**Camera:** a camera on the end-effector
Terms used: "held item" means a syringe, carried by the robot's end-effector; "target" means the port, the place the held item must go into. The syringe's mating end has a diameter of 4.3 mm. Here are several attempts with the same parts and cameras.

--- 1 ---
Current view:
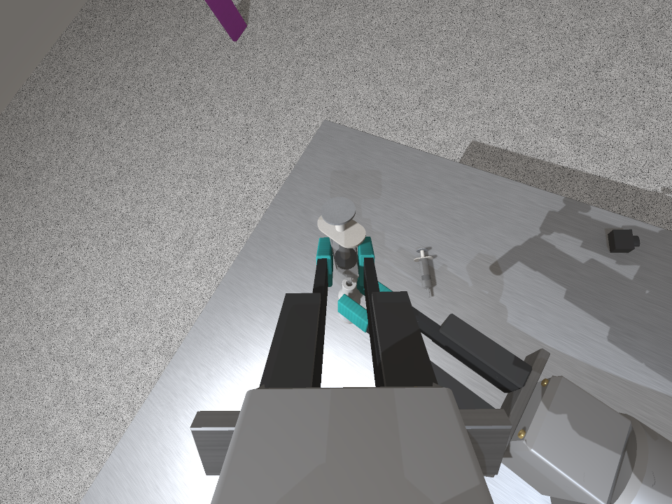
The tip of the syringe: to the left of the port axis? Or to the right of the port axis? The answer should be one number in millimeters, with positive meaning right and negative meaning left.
+0.3
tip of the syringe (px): [349, 281]
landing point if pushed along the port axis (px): [349, 283]
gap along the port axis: 2.5 mm

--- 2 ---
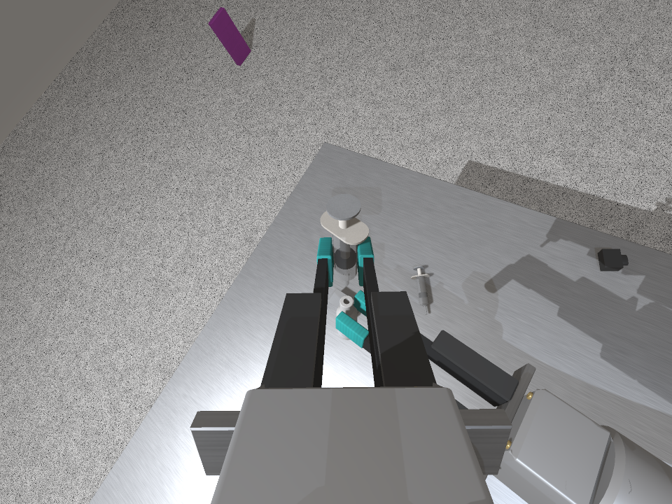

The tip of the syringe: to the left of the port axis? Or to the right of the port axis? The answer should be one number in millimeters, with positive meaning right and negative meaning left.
0.0
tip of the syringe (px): [346, 284]
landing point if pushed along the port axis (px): [346, 299]
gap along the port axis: 23.4 mm

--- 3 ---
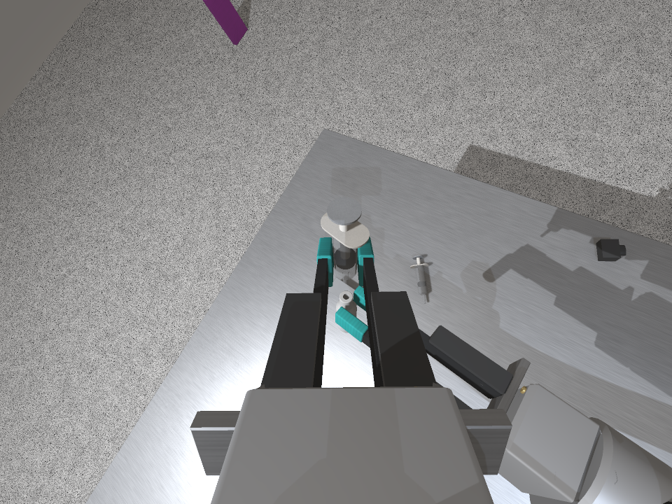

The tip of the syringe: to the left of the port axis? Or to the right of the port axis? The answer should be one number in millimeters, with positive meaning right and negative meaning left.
0.0
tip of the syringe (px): [345, 281]
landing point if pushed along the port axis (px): [346, 296]
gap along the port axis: 24.6 mm

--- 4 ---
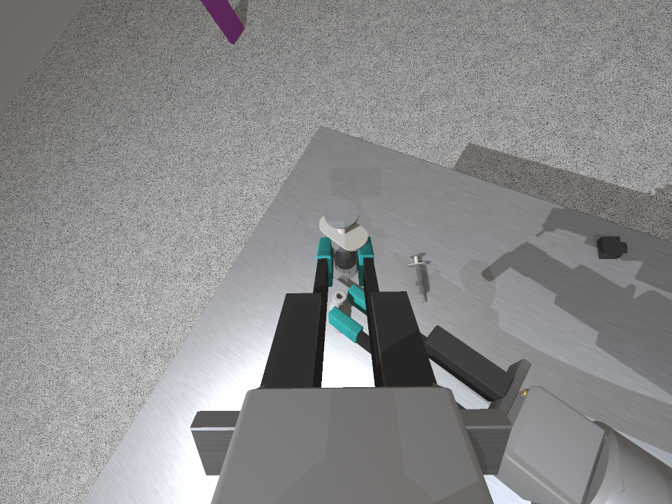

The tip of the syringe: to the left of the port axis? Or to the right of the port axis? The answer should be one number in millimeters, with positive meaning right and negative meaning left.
+6.3
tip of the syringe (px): [347, 279]
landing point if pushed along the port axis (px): [347, 289]
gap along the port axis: 15.1 mm

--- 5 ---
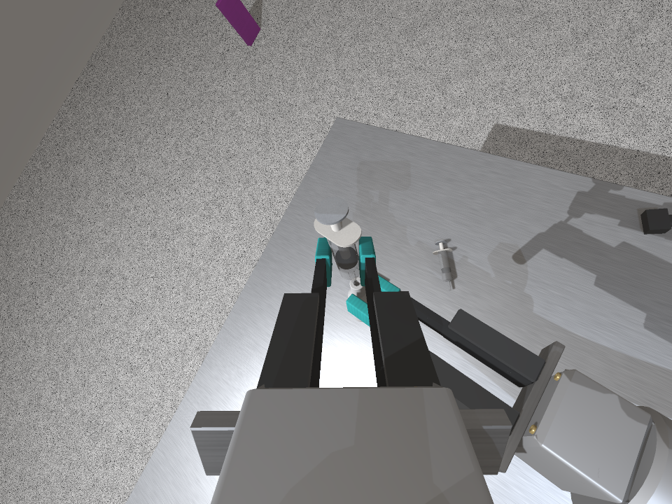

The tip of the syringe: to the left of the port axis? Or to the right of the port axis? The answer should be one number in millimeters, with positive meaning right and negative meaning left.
-1.5
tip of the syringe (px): [354, 281]
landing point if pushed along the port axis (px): [355, 286]
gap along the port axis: 6.7 mm

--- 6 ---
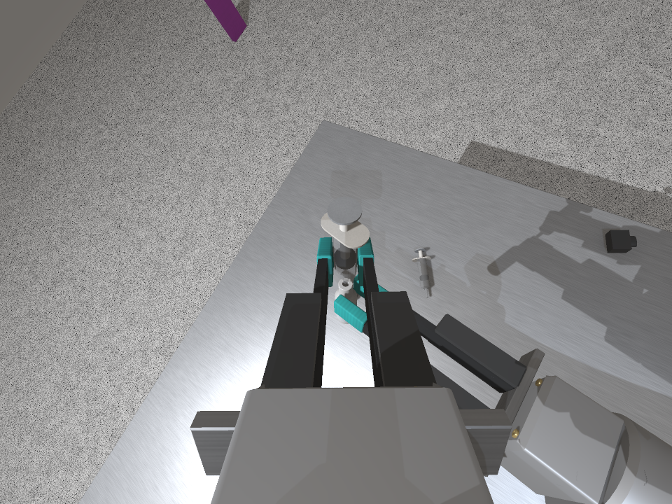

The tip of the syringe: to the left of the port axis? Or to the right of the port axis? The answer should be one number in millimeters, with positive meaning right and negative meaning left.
0.0
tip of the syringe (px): [345, 281]
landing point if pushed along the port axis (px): [345, 284]
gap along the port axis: 3.6 mm

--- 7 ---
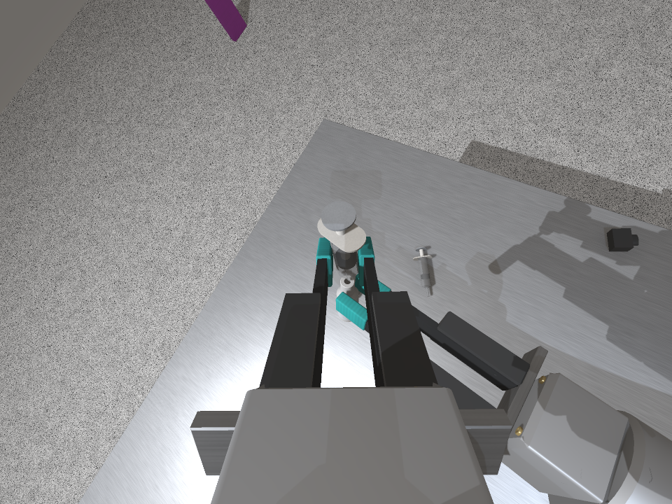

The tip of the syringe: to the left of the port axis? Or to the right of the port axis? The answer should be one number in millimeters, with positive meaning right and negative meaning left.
+1.7
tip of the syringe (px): [349, 278]
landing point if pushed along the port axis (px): [349, 279]
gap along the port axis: 1.5 mm

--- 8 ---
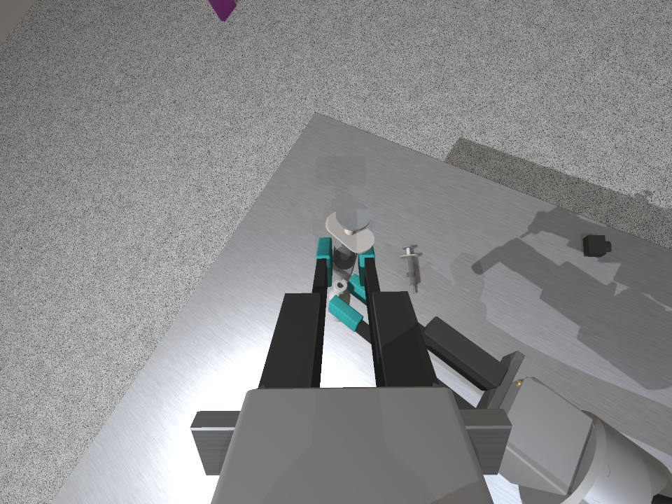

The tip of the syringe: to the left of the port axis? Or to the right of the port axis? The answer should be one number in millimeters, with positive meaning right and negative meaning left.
-0.8
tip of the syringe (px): [339, 278]
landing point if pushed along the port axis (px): [339, 285]
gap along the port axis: 11.2 mm
